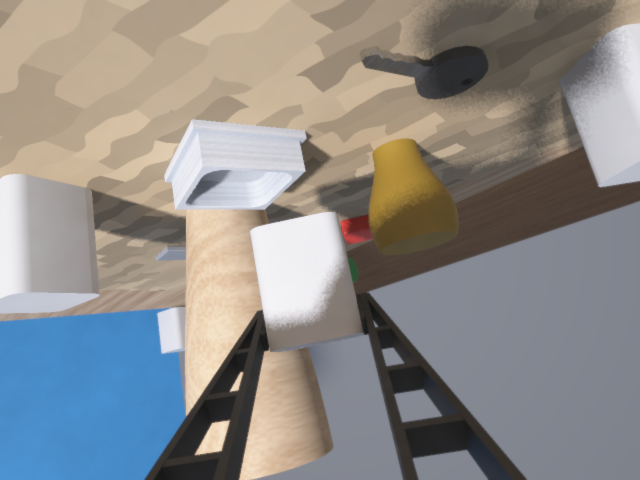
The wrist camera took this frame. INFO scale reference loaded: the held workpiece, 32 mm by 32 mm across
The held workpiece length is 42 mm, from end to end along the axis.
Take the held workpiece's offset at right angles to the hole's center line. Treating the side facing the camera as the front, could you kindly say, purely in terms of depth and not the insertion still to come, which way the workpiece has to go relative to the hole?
Toward the front
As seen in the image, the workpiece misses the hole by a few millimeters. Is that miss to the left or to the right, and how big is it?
To the right, 19 mm
